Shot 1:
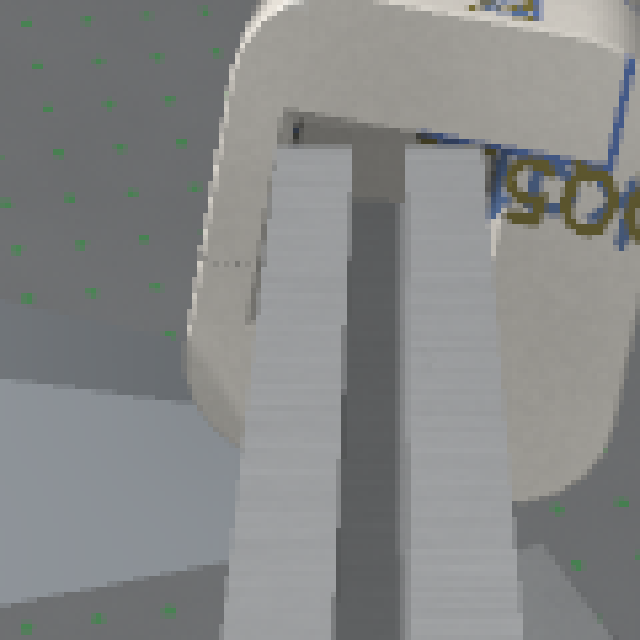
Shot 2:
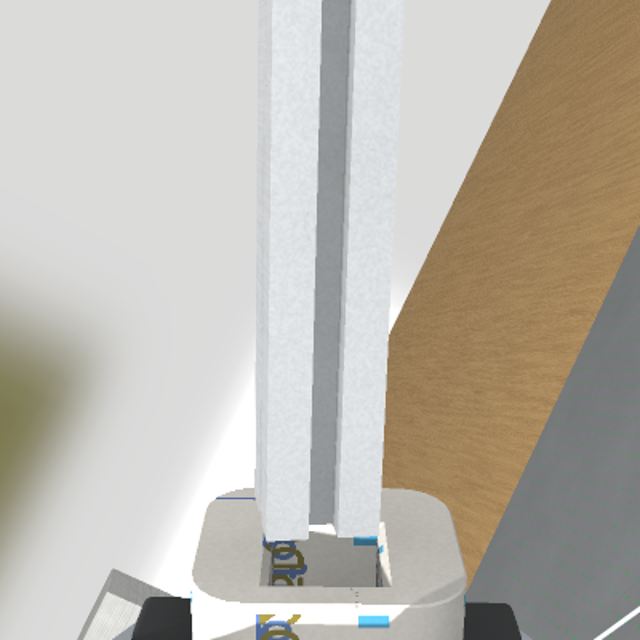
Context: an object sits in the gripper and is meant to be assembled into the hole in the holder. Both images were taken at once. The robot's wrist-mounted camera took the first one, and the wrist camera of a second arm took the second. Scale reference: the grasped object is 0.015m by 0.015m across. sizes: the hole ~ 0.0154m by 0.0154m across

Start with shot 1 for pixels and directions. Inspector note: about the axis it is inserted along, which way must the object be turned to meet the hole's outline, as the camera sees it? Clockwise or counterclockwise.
clockwise
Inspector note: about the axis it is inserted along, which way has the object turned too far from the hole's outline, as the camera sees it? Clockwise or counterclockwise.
counterclockwise
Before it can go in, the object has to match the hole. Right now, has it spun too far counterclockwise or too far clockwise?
counterclockwise
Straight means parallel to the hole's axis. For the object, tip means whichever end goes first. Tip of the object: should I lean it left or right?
Right.
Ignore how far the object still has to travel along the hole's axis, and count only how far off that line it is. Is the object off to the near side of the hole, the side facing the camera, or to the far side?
near
